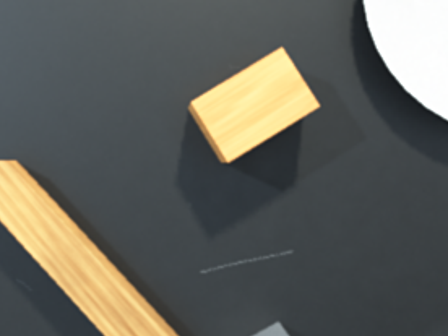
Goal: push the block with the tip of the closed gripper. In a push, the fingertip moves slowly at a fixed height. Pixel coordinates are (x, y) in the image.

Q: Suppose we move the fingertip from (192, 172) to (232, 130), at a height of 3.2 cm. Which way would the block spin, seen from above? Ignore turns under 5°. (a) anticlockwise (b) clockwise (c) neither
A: c
